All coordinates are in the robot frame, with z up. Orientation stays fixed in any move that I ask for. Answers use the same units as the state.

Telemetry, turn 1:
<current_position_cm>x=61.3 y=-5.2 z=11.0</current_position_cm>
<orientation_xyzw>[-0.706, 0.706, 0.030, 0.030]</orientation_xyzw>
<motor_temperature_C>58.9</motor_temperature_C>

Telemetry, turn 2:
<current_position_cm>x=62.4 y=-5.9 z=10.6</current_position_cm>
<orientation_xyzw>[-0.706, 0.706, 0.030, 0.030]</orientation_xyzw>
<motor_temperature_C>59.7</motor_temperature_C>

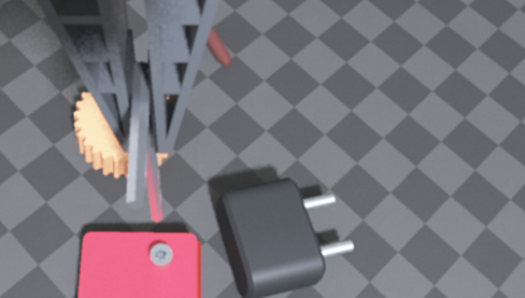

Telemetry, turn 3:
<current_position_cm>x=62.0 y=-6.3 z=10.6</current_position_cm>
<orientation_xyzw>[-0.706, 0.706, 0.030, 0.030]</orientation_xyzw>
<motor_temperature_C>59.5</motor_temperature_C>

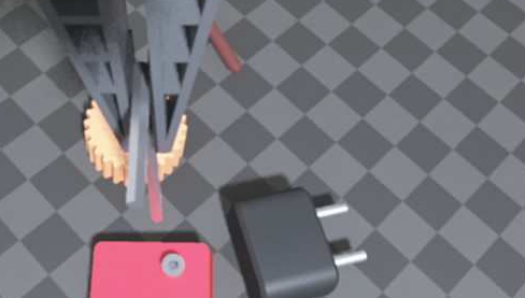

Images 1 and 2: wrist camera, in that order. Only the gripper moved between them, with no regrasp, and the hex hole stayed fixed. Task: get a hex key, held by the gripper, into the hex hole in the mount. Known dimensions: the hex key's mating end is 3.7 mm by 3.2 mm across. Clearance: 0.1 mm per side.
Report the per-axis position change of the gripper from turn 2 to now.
x=-0.4 y=-0.4 z=0.0
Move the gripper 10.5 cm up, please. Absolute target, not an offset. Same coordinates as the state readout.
x=62.0 y=-6.3 z=21.1
